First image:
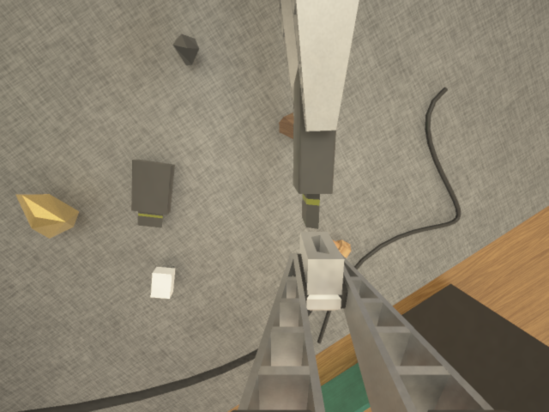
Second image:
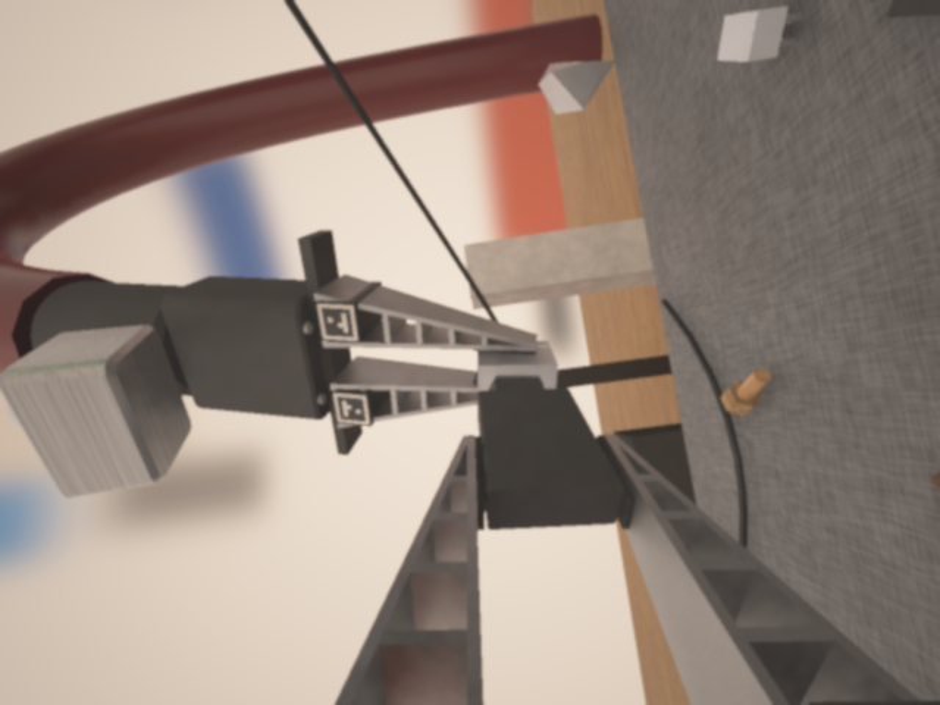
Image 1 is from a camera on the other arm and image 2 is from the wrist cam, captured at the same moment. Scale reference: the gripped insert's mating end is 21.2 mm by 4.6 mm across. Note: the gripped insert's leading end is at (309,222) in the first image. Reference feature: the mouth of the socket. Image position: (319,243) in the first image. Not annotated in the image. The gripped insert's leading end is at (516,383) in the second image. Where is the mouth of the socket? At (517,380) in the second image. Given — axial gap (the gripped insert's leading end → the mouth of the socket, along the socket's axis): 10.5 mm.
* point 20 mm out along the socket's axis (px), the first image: (321,199)
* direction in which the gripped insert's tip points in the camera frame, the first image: [0.00, 0.98, 0.19]
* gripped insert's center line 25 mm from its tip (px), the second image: (528,423)
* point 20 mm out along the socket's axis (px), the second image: (523,409)
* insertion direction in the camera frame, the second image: [-0.01, -0.44, 0.90]
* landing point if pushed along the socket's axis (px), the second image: (513,369)
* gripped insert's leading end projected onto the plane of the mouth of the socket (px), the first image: (308,245)

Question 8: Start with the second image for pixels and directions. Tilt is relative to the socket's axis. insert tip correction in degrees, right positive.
3

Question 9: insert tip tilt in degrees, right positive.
-3

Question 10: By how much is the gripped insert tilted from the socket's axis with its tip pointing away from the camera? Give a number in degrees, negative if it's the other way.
-1

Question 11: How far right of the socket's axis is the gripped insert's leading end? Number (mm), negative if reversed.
-0.6

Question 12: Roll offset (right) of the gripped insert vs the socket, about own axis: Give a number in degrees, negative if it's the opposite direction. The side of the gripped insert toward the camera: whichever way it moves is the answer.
0

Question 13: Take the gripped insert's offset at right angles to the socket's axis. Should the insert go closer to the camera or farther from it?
Farther

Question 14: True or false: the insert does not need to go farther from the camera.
False
